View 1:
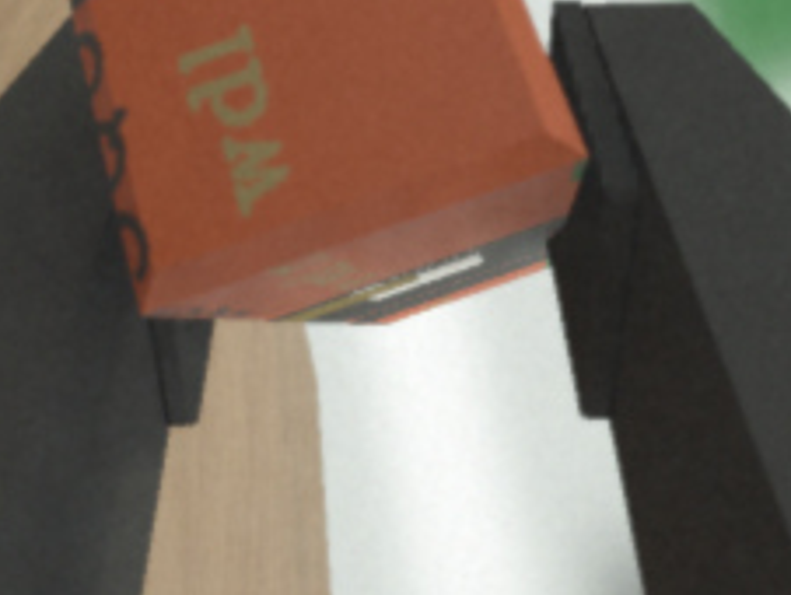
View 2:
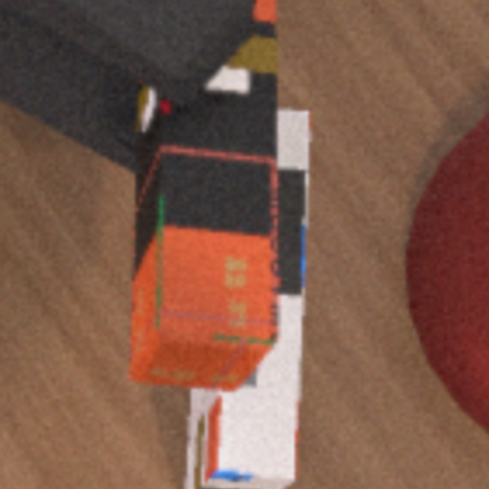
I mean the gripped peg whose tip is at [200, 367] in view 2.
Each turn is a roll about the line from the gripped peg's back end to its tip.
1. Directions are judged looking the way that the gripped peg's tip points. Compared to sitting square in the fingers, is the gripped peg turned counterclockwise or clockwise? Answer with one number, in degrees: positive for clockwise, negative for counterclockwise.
-17
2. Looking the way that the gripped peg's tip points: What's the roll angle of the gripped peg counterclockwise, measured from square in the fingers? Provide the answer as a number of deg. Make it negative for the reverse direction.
17
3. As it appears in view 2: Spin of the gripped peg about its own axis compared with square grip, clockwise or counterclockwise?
Clockwise
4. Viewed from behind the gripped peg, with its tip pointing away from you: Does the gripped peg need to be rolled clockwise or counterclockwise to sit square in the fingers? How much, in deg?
Clockwise, 17°
